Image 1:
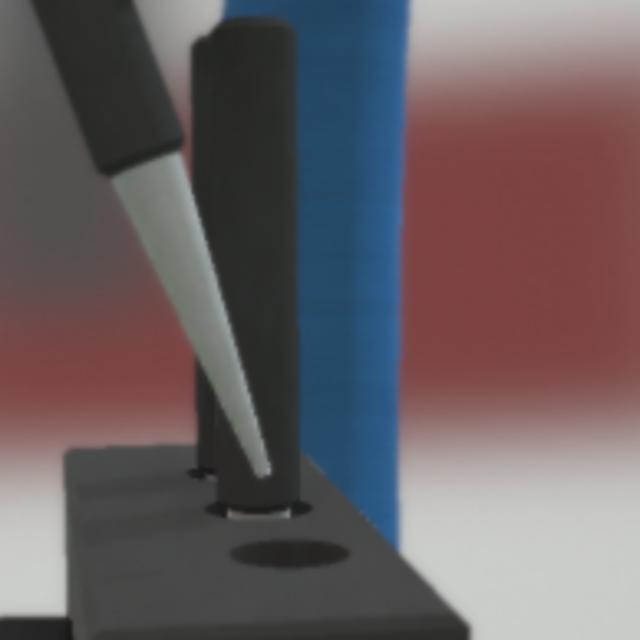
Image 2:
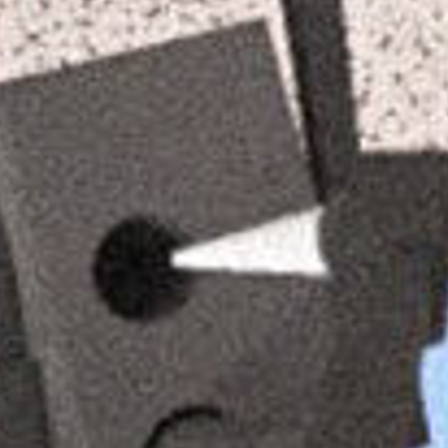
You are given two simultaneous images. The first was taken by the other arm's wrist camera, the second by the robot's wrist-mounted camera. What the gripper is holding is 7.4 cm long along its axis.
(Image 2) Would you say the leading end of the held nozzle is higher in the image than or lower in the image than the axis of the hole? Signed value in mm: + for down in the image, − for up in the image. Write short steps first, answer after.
Tip at (180, 258), hole at (146, 268)
Gap along the axis ≈ 6.8 mm
Pushed straight in, it lands at (168, 263)
Its miss has a component of 5.9 px up in the image
Scale that way ≈ 10.62 px/mm
Offset = 5.9 / 10.62 = 0.6 mm
Final answer: -0.6

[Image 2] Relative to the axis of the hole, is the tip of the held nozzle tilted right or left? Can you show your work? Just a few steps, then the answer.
Tip at (180, 258)
20 mm back along its center line: (298, 243)
If it were straight, that would be at (220, 242)
The difference has a component of 80.9 px right
At about 11.61 px/mm, that's 80.9 / 11.61 = 7.0 mm
Its rear end leans asin(7.0 / 20) = 20° that way, so its tip points left
Final answer: left
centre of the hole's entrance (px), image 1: (289, 553)
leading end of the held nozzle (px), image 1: (264, 474)
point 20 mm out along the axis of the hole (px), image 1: (287, 318)
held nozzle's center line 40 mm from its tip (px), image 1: (92, 27)
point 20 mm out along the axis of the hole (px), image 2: (182, 254)
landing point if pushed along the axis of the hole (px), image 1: (265, 554)

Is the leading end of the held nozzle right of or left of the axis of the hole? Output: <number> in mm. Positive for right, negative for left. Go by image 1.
-2.1

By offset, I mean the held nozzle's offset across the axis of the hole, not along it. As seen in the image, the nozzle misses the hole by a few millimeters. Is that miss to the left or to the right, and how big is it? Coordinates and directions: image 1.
To the left, 2.1 mm
